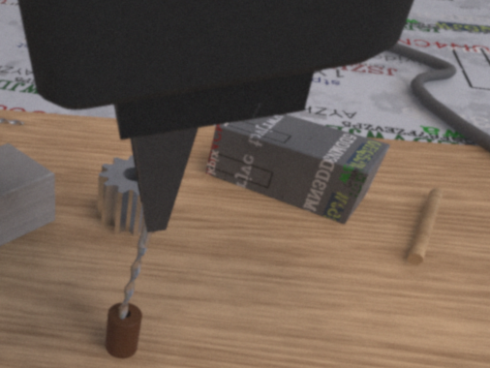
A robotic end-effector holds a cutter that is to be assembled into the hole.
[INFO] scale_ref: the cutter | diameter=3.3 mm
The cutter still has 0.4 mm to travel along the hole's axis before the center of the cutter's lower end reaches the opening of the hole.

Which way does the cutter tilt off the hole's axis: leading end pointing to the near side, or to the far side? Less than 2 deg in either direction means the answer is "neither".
Near side
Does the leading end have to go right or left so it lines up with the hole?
Right
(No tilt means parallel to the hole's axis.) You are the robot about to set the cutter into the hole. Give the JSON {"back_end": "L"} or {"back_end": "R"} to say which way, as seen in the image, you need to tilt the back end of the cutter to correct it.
{"back_end": "L"}
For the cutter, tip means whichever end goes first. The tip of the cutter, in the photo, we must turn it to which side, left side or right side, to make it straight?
right
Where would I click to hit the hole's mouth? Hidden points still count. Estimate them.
(125, 313)
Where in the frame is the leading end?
(121, 316)
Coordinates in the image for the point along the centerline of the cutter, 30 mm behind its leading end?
(145, 237)
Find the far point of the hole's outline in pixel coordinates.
(125, 309)
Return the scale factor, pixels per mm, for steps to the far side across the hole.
2.1
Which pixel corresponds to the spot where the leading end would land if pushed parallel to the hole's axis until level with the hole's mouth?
(120, 317)
